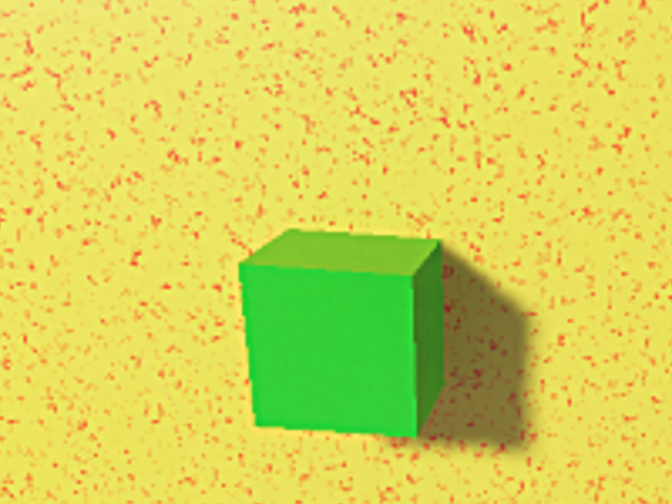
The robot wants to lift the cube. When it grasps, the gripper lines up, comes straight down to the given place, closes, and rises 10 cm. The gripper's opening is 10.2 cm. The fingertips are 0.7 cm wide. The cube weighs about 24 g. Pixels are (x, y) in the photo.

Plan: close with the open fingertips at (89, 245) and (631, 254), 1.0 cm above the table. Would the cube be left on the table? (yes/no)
no
